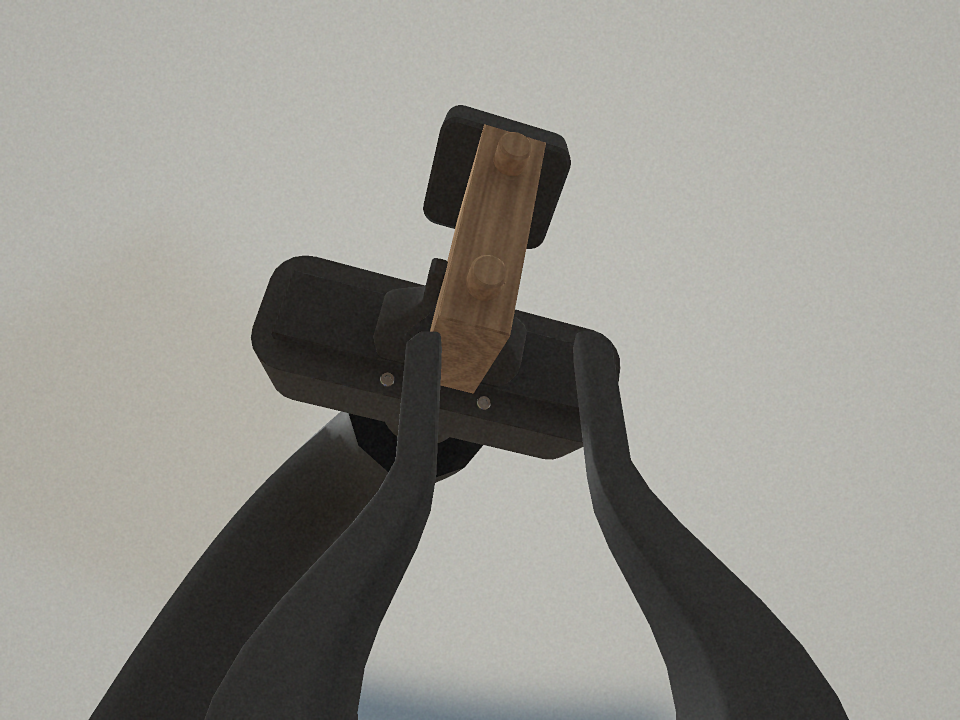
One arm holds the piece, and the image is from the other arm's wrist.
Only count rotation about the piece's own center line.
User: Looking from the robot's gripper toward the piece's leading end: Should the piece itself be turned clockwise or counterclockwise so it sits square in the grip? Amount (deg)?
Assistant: 0°
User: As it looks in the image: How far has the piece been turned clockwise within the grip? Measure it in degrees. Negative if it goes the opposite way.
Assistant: 0
